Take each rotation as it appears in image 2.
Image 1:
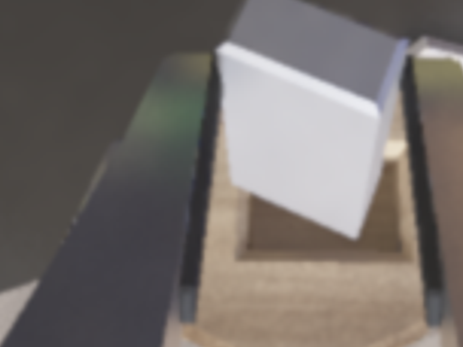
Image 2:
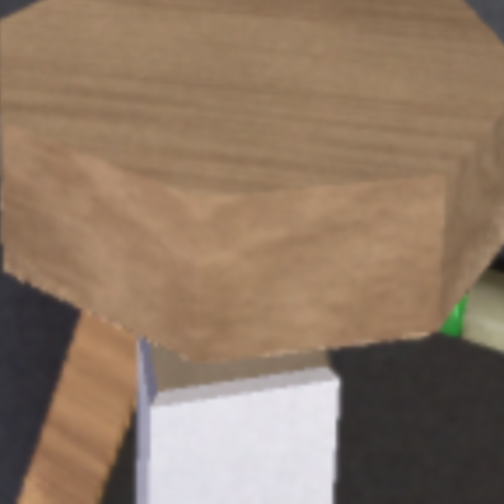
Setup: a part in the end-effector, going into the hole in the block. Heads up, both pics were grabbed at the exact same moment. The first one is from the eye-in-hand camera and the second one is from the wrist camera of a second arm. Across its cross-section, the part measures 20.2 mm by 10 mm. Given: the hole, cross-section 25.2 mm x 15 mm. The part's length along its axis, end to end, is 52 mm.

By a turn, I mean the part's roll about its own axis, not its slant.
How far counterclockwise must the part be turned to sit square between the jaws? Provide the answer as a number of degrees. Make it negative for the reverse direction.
-22
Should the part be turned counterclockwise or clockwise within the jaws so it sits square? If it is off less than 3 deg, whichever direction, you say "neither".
Clockwise
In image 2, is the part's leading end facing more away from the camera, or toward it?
Toward
